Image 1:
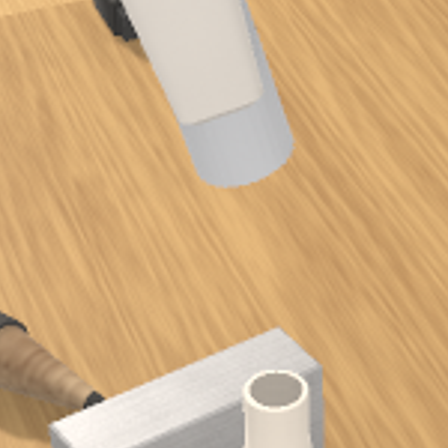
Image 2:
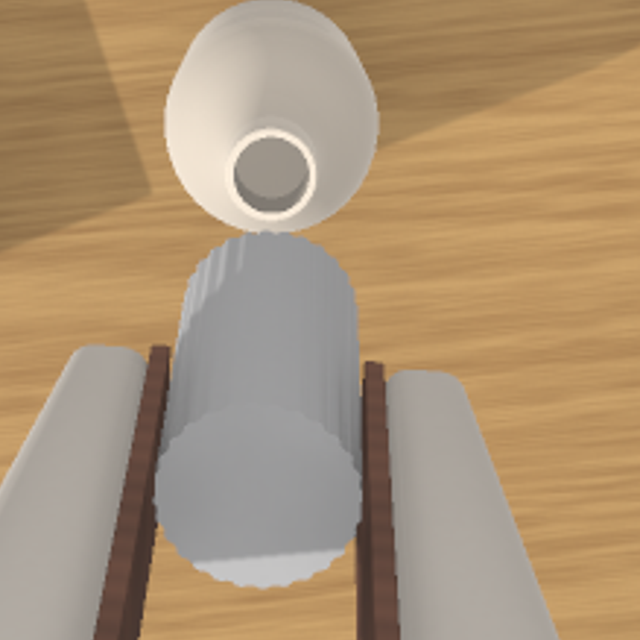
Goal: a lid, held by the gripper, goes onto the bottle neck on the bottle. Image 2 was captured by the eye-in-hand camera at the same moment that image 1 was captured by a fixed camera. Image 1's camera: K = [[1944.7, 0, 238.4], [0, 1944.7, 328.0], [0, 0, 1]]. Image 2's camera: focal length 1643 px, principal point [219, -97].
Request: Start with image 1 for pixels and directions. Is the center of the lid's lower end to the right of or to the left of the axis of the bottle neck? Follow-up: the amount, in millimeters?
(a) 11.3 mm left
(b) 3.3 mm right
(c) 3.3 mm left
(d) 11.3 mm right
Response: c
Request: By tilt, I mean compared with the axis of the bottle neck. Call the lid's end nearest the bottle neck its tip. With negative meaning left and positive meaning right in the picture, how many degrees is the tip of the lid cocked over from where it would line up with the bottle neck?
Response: 15°
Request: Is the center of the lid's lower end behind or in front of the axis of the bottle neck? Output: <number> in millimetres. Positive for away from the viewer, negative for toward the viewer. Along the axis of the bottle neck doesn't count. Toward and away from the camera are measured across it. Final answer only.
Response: -0.6
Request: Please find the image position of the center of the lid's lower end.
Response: [244, 155]
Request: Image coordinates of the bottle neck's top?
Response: [276, 389]
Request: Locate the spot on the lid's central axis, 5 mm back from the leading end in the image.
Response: [234, 126]
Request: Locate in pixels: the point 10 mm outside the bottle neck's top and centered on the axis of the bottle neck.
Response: [274, 338]
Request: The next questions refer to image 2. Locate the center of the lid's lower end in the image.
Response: [270, 310]
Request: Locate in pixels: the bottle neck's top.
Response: [271, 175]
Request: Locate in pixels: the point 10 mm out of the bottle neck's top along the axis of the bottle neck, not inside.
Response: [271, 192]
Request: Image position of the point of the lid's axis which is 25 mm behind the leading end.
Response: [257, 496]
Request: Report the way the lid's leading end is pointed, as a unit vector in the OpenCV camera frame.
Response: [0.06, -0.26, 0.96]
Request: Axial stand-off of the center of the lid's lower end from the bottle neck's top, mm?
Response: 43.4 mm
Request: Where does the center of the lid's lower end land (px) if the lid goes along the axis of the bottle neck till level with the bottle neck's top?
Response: [270, 206]
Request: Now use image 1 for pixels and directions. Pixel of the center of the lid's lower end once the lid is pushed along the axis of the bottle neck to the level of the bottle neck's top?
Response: [254, 393]
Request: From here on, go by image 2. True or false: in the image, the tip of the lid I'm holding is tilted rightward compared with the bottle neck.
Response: True
